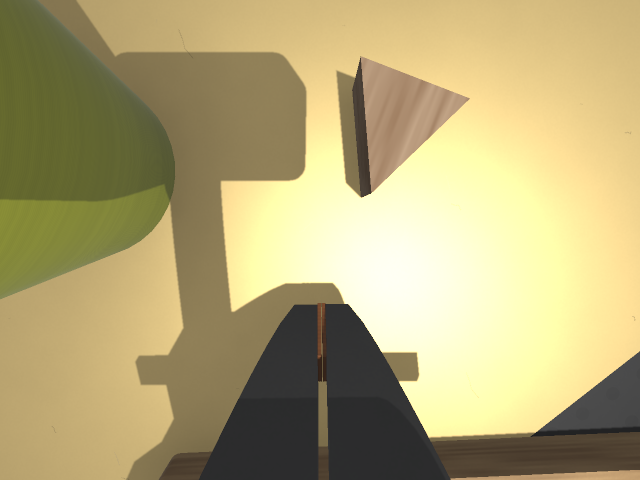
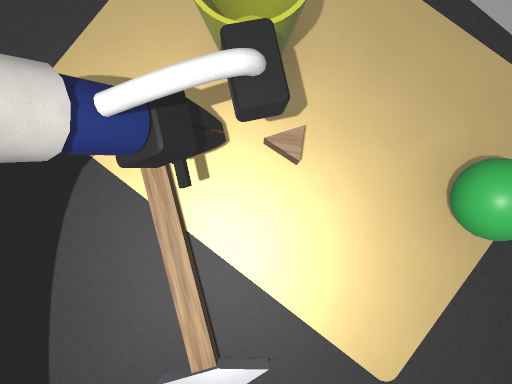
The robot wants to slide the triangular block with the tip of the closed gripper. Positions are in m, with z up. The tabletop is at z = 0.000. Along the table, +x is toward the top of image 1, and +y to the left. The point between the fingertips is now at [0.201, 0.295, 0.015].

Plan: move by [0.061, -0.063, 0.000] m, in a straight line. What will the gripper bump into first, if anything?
Nothing

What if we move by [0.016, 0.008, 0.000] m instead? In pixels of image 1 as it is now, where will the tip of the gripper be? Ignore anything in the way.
[295, 265]

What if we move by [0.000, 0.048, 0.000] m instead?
[169, 315]

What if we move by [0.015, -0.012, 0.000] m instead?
[359, 267]

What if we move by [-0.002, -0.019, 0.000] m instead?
[381, 323]

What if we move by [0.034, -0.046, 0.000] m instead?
[470, 208]
